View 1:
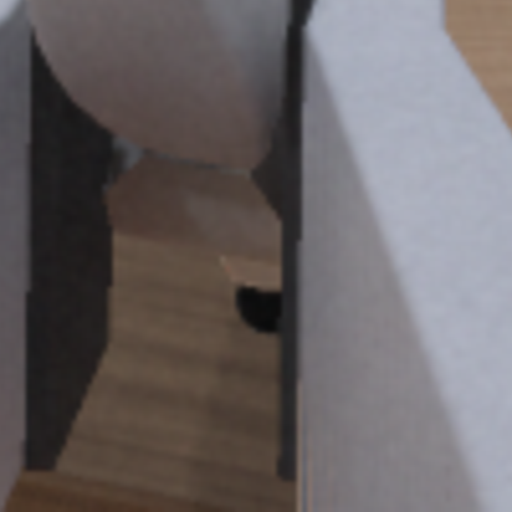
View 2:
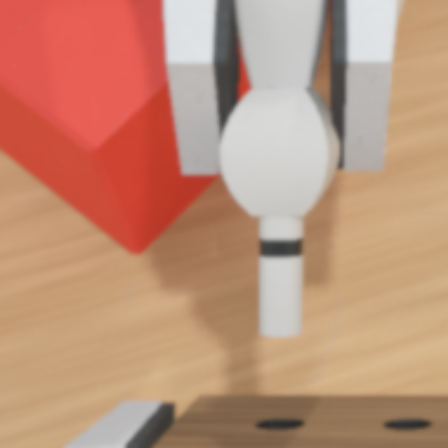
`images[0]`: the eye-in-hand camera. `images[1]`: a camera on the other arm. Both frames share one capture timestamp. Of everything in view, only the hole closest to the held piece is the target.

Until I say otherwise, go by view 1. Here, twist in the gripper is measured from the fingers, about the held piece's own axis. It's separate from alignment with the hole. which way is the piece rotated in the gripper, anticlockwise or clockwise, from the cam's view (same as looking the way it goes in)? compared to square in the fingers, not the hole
clockwise
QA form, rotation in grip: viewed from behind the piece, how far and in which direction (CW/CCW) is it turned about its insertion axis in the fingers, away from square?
9° CW
